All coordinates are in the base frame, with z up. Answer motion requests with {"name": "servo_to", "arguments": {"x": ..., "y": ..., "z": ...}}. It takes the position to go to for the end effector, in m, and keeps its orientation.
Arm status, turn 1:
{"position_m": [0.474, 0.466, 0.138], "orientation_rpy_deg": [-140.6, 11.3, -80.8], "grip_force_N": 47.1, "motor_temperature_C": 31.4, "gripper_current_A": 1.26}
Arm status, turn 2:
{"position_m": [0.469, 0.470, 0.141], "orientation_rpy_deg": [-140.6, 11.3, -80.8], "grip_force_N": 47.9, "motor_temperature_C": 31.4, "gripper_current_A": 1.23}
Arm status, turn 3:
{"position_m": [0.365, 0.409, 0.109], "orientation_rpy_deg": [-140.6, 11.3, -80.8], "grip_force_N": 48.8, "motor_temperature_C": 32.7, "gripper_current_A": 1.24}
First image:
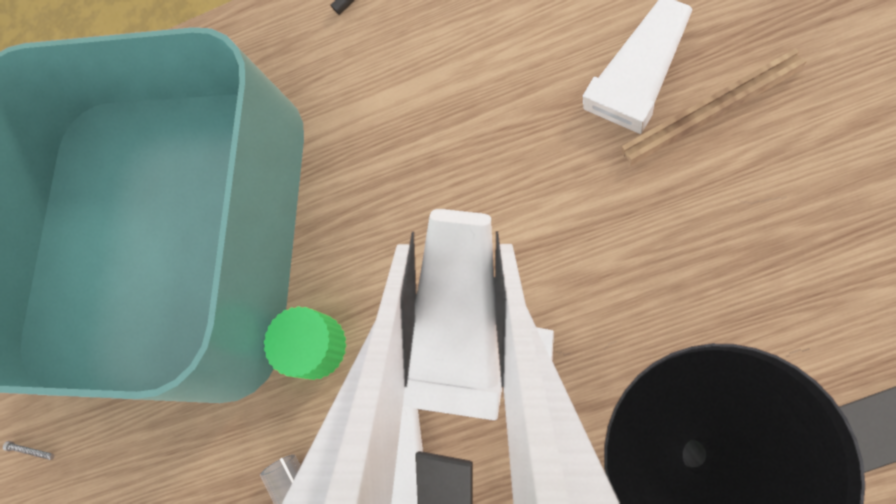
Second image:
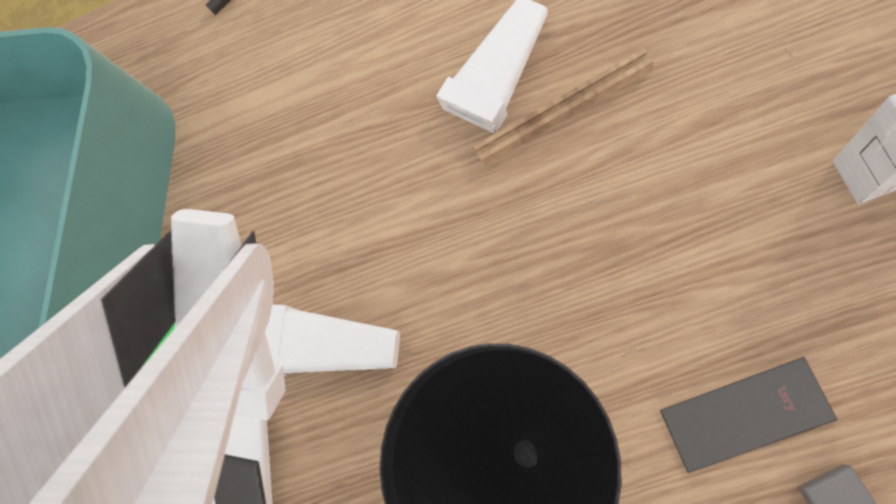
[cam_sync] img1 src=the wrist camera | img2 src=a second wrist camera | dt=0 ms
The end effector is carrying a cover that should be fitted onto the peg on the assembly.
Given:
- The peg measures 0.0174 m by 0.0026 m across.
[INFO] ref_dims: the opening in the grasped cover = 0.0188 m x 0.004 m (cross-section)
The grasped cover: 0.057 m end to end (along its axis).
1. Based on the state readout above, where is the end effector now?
[0.365, 0.409, 0.109]
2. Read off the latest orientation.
[-140.6, 11.3, -80.8]
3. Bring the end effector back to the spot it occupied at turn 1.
{"name": "servo_to", "arguments": {"x": 0.474, "y": 0.466, "z": 0.138}}
